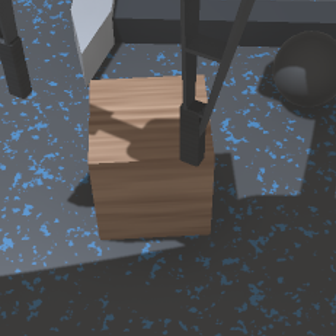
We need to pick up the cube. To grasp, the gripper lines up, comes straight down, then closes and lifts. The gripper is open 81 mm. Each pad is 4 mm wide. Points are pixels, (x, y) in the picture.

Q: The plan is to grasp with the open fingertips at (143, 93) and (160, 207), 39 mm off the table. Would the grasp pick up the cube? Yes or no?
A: Yes
